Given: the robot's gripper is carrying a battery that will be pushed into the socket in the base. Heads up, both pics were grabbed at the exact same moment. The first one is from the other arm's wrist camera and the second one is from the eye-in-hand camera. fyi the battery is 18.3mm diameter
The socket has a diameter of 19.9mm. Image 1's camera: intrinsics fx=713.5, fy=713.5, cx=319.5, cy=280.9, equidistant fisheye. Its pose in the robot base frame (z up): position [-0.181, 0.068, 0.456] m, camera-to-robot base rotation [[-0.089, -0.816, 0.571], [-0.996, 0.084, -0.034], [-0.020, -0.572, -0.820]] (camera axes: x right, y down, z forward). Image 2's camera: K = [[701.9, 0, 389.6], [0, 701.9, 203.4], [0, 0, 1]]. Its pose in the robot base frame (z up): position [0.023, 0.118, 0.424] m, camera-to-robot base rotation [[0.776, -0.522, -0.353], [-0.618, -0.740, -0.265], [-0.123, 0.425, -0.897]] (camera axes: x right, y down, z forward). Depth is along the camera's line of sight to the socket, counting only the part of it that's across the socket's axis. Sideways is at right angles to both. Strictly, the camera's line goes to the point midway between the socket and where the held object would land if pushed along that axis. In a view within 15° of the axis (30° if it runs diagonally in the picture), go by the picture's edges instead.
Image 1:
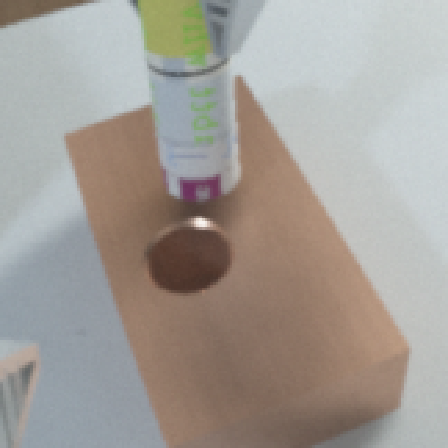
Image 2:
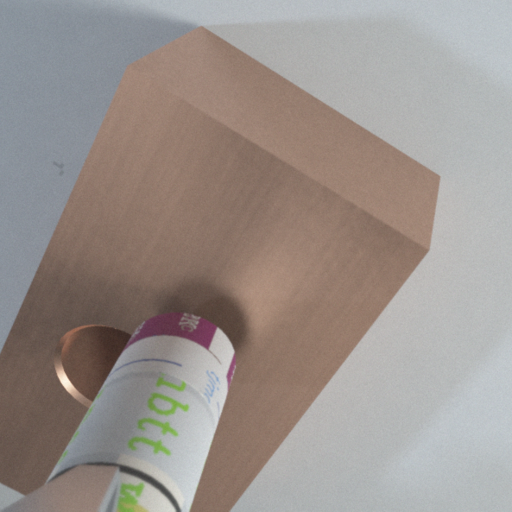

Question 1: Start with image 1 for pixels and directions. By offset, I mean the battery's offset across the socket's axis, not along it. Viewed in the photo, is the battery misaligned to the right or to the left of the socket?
Right
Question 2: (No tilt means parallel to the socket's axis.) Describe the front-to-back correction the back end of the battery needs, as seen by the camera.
Leaning toward the camera
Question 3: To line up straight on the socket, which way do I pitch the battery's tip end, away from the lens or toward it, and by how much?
Away from the lens, 6.0°
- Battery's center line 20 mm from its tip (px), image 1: [194, 108]
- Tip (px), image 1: [201, 177]
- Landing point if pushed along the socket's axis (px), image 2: [194, 338]
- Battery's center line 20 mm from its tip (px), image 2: [145, 439]
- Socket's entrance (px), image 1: [188, 256]
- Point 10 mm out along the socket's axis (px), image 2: [82, 409]
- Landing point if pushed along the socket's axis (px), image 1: [204, 191]
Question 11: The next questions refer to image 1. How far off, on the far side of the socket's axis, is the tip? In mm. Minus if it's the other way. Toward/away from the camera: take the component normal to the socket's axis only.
19
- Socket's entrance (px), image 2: [109, 372]
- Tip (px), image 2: [182, 356]
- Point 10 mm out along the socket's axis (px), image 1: [180, 228]
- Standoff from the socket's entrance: 5 mm
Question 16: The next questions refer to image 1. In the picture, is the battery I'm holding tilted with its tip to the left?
Yes
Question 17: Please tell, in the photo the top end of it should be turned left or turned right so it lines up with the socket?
left
